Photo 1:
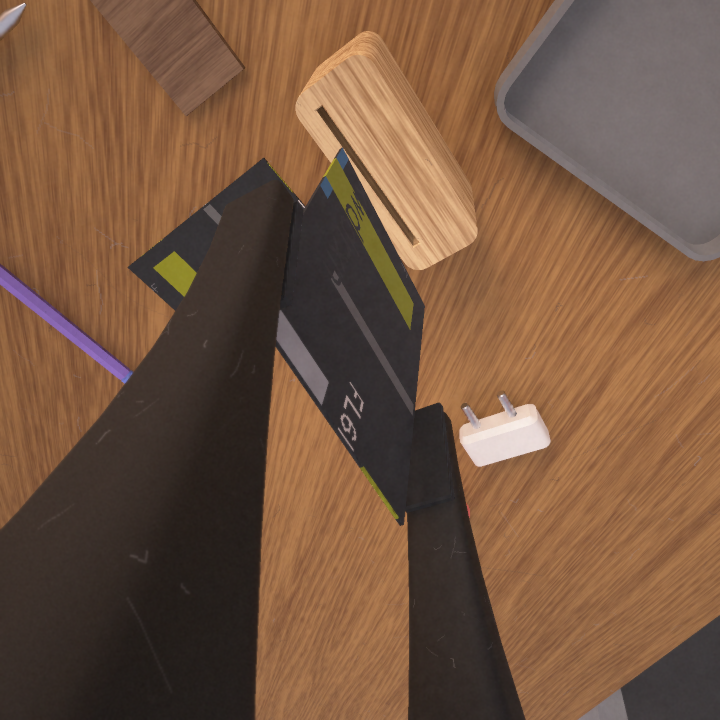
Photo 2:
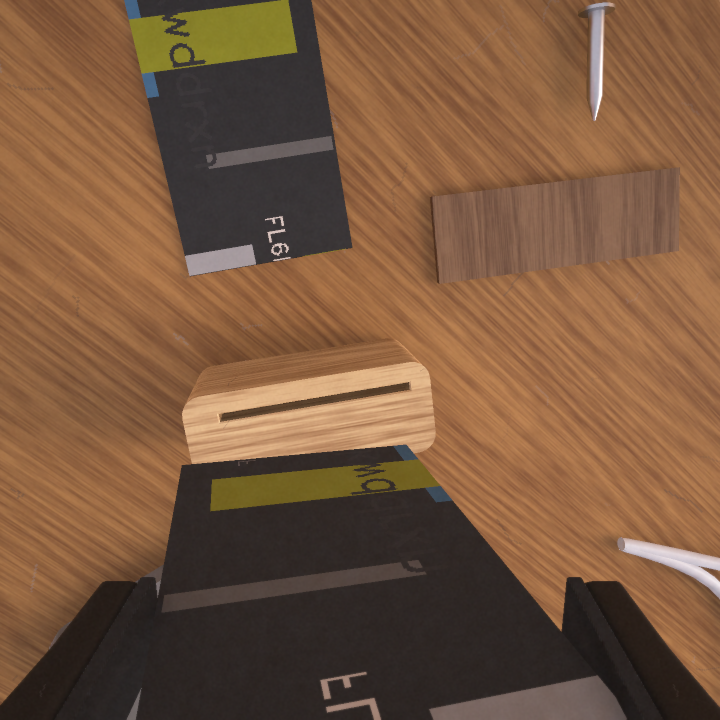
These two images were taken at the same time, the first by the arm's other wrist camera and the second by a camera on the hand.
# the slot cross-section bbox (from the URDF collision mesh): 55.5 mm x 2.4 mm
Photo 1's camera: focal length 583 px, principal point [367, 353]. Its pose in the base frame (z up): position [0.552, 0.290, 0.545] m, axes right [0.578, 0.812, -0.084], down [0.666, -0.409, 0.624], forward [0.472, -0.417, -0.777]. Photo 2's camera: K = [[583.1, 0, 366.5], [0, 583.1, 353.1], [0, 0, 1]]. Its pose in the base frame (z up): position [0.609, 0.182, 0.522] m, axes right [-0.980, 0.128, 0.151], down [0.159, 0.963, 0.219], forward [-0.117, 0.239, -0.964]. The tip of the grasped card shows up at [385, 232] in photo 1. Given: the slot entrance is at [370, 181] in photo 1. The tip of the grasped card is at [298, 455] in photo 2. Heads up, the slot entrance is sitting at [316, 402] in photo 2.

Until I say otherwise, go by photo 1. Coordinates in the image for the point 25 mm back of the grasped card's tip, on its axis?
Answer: [375, 270]
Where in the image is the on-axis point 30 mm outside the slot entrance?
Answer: [362, 222]
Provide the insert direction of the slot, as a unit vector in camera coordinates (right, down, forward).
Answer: [0.08, -0.62, 0.78]
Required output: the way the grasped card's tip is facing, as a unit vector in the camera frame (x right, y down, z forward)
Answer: [0.13, -0.57, 0.81]
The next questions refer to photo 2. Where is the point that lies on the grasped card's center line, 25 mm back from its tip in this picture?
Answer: [313, 502]
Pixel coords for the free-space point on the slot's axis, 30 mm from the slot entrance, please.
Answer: [324, 439]
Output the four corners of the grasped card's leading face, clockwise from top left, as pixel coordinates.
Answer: [188, 464], [400, 444], [400, 448], [188, 467]
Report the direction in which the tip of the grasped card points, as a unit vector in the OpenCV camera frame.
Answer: [-0.23, -0.21, 0.95]
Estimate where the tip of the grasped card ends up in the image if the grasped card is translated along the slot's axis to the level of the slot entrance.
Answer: [295, 416]
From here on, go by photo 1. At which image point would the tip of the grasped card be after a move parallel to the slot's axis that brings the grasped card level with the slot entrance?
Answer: [390, 192]
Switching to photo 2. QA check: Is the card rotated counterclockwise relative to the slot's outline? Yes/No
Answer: No
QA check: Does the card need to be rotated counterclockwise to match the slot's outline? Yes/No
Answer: Yes
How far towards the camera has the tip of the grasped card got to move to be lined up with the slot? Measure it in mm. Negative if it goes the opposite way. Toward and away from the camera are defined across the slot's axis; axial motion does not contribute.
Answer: 3.4
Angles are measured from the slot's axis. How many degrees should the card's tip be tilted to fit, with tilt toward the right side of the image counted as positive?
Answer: 5°
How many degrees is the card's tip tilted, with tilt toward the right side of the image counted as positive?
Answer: -5°
